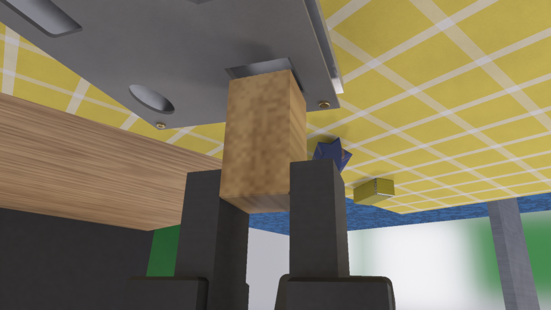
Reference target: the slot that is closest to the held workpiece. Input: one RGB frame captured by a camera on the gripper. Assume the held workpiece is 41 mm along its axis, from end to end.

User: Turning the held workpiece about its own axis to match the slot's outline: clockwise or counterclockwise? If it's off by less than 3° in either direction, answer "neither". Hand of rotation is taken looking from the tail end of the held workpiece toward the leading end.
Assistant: neither
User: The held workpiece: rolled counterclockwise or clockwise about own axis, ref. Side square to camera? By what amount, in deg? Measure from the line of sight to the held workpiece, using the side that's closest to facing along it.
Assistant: Counterclockwise, 20.5°
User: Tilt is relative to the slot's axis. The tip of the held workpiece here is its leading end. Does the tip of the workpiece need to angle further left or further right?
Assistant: Further right
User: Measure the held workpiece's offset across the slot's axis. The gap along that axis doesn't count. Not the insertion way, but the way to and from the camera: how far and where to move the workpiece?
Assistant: 5.4 mm farther from the camera
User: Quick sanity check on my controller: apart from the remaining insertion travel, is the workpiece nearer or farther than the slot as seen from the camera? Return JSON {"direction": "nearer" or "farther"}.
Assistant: {"direction": "nearer"}
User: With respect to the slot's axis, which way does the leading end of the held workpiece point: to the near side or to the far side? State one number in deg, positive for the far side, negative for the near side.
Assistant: 0.8
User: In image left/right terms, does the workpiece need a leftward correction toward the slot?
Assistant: Yes
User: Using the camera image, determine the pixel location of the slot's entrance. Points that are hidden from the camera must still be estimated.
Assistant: (268, 82)
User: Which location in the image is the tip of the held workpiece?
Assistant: (269, 90)
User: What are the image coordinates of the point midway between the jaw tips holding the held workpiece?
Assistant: (268, 177)
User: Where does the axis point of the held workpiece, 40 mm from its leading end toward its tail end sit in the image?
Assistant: (265, 202)
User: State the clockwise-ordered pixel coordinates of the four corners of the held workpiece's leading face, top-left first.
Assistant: (231, 79), (289, 69), (304, 101), (253, 108)
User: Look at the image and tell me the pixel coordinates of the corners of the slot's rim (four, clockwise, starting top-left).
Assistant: (228, 69), (287, 59), (304, 94), (252, 101)
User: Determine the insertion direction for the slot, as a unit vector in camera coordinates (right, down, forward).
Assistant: [0.06, -0.93, 0.37]
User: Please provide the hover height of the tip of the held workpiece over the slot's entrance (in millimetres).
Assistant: 6.9 mm
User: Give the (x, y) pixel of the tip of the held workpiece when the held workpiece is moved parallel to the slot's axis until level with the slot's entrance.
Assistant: (271, 74)
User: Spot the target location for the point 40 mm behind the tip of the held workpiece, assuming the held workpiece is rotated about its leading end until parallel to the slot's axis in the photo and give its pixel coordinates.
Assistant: (261, 202)
